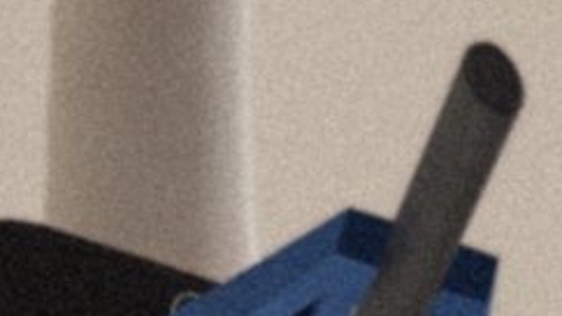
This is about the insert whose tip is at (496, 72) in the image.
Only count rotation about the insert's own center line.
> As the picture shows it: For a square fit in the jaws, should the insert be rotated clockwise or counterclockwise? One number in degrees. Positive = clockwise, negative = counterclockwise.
+18
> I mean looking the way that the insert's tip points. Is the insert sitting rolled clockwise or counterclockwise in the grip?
Clockwise
